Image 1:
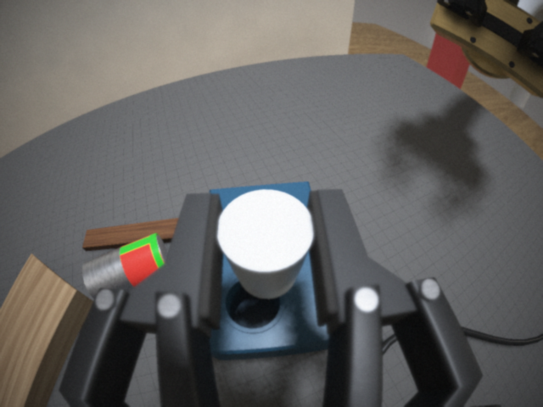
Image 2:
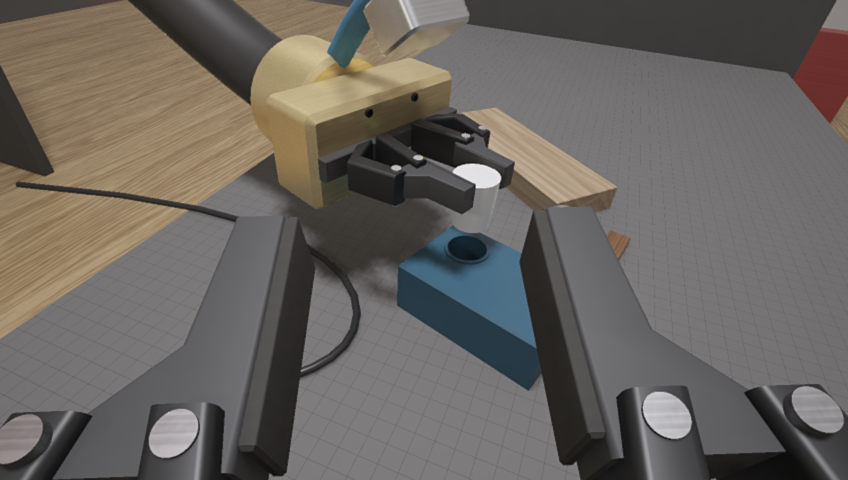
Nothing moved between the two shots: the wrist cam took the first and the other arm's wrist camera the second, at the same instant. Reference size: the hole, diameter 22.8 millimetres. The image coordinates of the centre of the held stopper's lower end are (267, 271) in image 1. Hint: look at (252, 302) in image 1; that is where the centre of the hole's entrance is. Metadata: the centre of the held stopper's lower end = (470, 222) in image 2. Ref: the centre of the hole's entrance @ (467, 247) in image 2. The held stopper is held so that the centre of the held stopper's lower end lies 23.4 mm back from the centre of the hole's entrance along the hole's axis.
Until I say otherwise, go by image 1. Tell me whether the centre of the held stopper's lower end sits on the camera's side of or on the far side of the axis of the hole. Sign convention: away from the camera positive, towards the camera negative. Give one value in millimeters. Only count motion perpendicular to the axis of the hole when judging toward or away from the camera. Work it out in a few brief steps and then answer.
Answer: Image 1: bottom at (267, 271), hole at (252, 302)
Image 2: bottom at (470, 222), hole at (467, 247)
Let g be the gap along the axis, d the offset away from image 1's camera, and s the offset to the right in image 1
s ≈ 6.8 mm
In image 1 it looks 9.2 mm out along the axis: 0.3 g + 0.95 d - 0.1 s = 9.2
In image 2 it looks 13.7 mm out along the axis: 0.78 g - 0.29 d - 0.55 s = 13.7
Solving: g = 23.5 mm, d = 3.0 mm
Answer: 3.0
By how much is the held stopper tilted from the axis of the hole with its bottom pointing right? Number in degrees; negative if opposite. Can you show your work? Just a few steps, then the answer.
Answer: Bottom at (267, 271)
20 mm back along its center line: (266, 242)
If it were straight, that would be at (266, 241)
The difference has a component of 0.5 px left
At about 3.68 px/mm, that's 0.5 / 3.68 = 0.1 mm
Its tail end leans asin(0.1 / 20) = 0° that way
Answer: 0
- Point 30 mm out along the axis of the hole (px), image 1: (246, 274)
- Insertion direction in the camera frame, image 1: [0.01, 0.61, 0.79]
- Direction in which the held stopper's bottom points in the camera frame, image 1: [0.01, 0.60, 0.80]
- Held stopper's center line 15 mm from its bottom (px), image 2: (473, 198)
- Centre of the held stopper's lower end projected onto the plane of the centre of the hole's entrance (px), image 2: (465, 255)
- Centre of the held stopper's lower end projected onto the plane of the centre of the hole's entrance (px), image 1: (268, 293)
